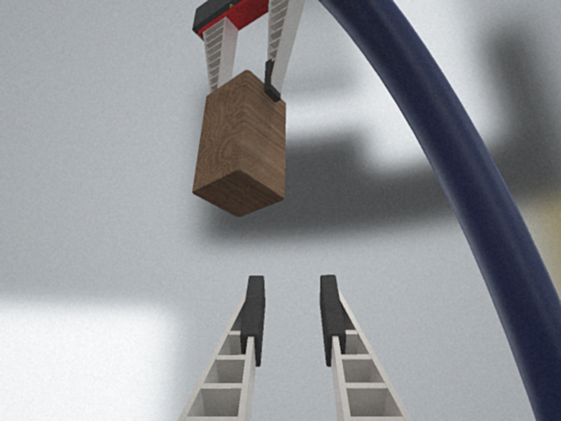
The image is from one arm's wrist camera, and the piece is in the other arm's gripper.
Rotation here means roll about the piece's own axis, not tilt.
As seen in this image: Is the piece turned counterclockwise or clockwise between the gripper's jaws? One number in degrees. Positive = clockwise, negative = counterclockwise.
-4
